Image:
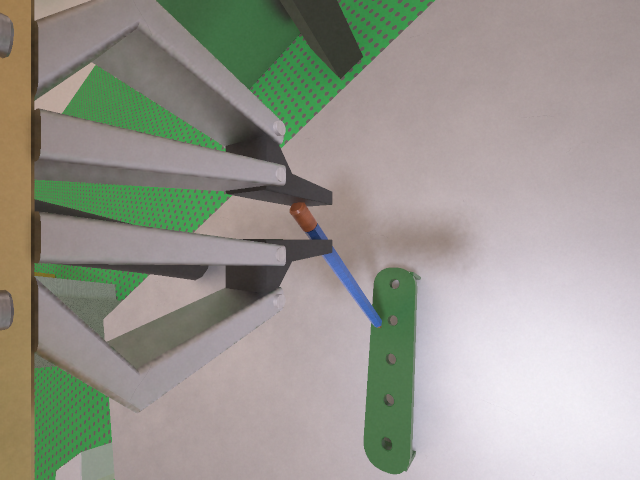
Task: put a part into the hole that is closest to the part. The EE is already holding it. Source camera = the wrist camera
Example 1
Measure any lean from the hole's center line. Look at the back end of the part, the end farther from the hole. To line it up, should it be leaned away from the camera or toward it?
Away
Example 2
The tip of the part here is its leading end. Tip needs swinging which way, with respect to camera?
Toward the camera.
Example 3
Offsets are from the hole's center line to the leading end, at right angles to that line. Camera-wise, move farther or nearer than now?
Nearer
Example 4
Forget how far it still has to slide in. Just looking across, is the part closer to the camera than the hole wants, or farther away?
farther away
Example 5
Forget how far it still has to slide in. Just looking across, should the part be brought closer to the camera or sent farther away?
closer
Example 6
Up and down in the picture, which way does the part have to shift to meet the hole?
Up
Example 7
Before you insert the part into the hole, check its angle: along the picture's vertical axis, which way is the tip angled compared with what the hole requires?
Down
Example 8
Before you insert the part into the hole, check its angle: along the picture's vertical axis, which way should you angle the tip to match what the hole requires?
Up
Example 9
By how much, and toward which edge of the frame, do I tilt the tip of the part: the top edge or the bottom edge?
21° toward the top edge
